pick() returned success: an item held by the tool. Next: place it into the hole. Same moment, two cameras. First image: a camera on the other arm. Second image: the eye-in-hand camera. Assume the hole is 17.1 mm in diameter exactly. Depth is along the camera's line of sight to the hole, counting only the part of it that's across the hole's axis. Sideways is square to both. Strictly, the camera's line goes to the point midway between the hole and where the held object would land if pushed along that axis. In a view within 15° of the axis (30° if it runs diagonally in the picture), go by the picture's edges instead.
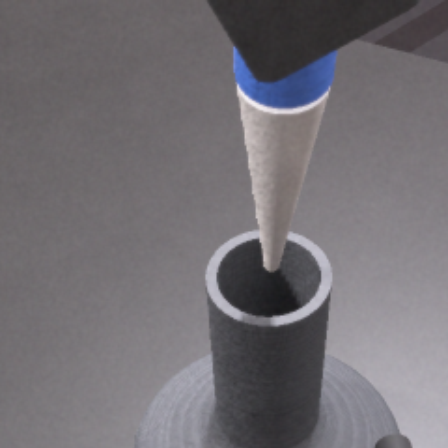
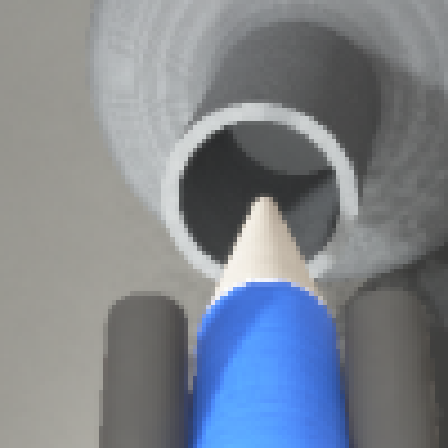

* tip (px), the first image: (271, 265)
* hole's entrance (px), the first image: (268, 275)
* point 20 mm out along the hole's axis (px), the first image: (269, 183)
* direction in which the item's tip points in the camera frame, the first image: [0.03, 0.41, 0.91]
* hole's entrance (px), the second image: (259, 199)
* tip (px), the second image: (265, 207)
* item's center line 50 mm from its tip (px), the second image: (268, 393)
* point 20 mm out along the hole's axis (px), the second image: (235, 261)
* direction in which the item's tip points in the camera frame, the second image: [-0.03, -0.34, 0.94]
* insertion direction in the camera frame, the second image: [0.09, -0.34, 0.93]
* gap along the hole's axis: 3 mm
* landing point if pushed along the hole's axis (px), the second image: (268, 197)
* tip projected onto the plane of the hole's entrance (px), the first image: (271, 280)

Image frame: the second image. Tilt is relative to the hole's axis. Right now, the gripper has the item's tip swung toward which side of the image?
Left

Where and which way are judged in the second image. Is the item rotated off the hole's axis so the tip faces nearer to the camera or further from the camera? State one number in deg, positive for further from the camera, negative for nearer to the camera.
2

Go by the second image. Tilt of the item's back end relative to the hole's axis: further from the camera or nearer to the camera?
nearer
